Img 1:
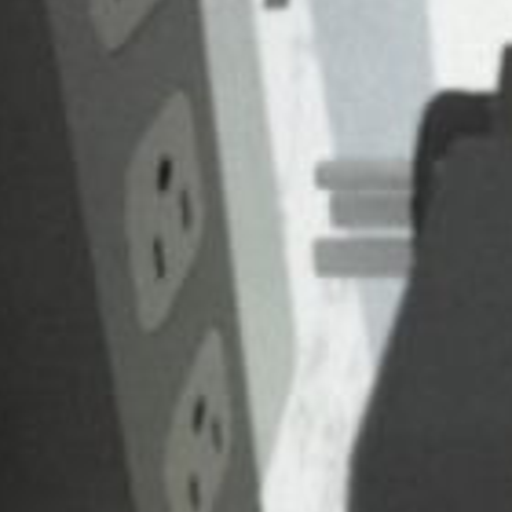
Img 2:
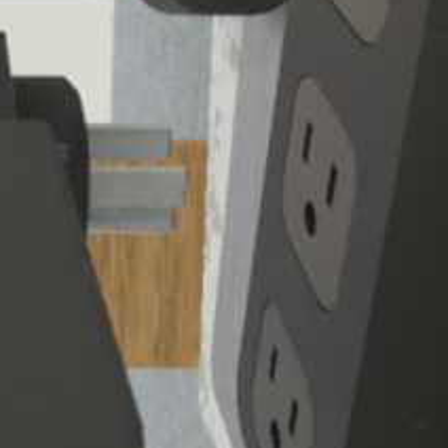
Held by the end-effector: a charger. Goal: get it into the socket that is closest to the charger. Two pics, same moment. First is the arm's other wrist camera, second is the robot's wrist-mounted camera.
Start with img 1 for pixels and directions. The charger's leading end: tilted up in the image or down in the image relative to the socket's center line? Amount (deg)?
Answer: 0.0 degrees
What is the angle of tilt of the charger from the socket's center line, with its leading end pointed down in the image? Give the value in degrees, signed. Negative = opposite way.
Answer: 0.0
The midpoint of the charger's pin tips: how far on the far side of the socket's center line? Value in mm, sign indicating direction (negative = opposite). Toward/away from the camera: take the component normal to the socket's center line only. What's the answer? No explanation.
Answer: 0.0
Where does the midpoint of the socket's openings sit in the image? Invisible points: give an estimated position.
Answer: (168, 206)
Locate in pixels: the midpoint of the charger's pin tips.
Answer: (319, 206)
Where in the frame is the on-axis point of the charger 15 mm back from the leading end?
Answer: (414, 206)
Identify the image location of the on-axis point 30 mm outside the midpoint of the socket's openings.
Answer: (359, 206)
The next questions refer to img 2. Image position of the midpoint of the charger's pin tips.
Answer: (175, 189)
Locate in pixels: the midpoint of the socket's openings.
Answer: (314, 189)
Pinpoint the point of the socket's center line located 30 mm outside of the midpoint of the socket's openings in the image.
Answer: (138, 189)
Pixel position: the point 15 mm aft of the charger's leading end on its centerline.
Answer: (86, 189)
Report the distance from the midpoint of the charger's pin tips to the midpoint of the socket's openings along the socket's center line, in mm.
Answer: 23.7 mm
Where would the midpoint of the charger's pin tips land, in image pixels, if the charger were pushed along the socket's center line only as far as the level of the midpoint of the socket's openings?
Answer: (314, 189)
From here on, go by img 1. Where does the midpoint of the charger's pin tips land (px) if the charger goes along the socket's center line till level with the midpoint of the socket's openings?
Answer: (168, 206)
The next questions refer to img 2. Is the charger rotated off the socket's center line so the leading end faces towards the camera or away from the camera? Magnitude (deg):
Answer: 0.0 degrees
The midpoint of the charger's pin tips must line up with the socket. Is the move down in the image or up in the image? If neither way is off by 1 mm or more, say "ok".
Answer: ok
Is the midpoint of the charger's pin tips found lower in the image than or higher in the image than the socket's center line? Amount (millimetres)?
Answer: 0.0 mm
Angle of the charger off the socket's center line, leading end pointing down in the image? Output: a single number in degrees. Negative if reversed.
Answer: 0.0
